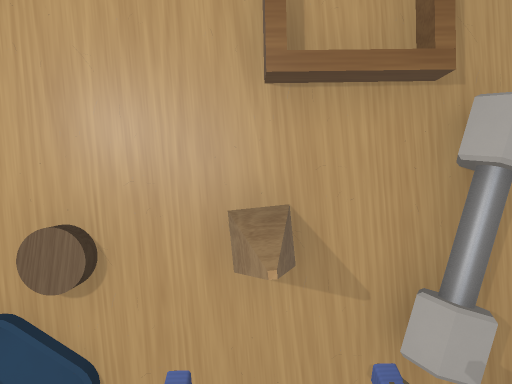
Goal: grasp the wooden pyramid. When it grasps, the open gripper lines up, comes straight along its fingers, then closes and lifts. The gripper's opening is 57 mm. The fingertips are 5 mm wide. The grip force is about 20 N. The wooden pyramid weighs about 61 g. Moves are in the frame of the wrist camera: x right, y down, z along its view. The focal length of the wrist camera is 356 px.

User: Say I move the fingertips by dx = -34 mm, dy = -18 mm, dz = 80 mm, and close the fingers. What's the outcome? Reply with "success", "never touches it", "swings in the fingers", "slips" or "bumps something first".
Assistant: bumps something first

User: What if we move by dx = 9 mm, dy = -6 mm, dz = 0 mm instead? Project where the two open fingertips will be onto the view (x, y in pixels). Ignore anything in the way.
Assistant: [219, 360] and [398, 354]

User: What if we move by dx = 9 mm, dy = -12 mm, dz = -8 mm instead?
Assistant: [218, 351] and [412, 344]

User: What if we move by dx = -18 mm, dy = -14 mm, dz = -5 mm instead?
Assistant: [127, 340] and [316, 334]

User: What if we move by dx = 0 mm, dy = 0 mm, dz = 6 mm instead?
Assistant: [194, 368] and [365, 362]

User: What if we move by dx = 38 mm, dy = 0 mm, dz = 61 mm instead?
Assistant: [293, 312] and [409, 309]
